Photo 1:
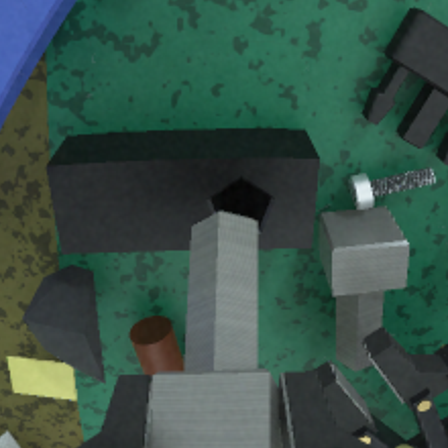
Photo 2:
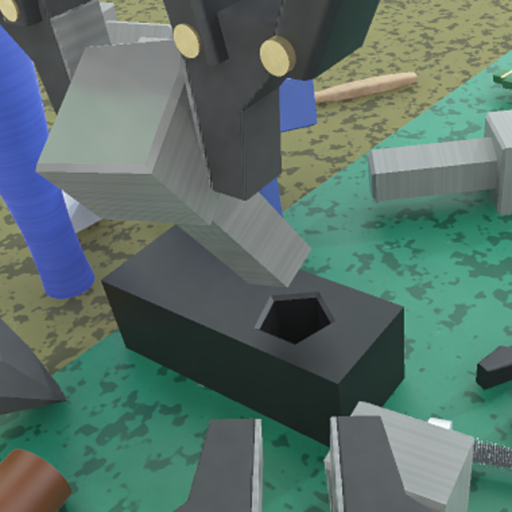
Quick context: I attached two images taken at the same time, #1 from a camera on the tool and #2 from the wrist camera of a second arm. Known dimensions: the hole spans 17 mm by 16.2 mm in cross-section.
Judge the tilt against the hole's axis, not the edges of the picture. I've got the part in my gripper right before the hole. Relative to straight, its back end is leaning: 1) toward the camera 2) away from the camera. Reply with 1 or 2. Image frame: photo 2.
1
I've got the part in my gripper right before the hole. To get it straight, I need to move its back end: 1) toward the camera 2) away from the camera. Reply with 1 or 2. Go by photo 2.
2
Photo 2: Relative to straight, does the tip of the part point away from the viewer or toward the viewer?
away
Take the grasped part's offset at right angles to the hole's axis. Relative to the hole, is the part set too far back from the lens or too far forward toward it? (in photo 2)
Too far back from the lens, 5 mm.
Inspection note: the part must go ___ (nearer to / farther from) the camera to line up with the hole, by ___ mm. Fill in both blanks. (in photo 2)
Nearer to, 5 mm
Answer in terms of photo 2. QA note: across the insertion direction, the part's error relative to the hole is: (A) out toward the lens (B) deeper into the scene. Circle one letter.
B
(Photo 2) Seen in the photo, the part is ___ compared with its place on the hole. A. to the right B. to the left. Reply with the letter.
B
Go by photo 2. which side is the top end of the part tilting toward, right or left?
left
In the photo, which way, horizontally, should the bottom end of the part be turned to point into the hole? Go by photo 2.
Left
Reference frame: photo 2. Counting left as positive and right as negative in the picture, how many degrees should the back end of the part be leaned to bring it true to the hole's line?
-22°
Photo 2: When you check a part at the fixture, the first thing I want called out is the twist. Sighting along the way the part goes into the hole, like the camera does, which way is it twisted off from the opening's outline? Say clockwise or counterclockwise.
counterclockwise
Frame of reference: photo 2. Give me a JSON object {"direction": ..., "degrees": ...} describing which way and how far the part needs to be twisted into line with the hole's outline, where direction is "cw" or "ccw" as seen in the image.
{"direction": "cw", "degrees": 12}
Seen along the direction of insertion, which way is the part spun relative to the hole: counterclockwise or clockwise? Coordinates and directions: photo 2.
It's spun counterclockwise.
